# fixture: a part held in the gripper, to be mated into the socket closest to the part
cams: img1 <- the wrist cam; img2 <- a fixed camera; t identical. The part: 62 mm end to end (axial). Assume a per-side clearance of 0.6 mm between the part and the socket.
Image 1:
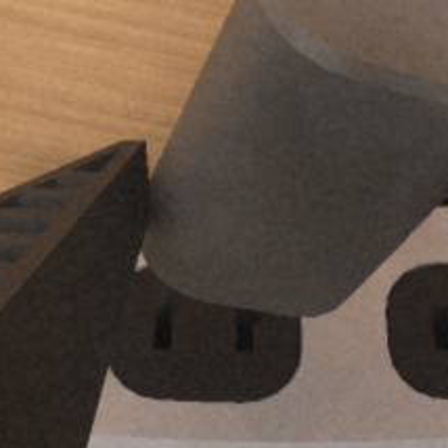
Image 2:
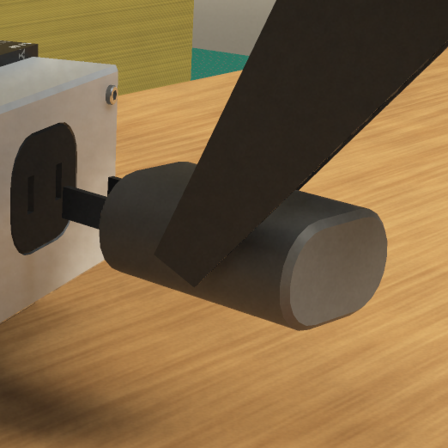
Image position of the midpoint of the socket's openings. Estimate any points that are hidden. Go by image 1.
[204, 329]

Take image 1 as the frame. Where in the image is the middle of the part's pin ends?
[207, 301]

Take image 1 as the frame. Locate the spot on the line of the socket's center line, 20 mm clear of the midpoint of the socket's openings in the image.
[197, 269]

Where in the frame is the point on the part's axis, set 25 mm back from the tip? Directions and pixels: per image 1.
[269, 215]

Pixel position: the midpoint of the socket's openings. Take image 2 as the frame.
[45, 188]

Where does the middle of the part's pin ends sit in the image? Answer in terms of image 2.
[86, 196]

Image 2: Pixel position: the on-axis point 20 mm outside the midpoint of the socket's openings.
[136, 200]

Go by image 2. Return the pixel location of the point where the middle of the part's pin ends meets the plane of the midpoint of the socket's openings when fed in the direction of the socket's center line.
[43, 190]

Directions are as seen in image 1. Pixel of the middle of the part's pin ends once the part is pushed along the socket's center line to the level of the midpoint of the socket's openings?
[209, 327]

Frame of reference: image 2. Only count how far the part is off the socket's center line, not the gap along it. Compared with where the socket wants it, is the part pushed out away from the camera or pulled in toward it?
Pulled in

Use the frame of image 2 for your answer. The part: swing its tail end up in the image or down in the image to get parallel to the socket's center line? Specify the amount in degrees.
6° up

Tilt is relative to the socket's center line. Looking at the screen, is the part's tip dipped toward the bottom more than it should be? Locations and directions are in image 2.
No

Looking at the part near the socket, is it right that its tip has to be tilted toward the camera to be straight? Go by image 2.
Yes

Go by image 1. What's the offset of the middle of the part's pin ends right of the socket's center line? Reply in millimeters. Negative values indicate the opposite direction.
1
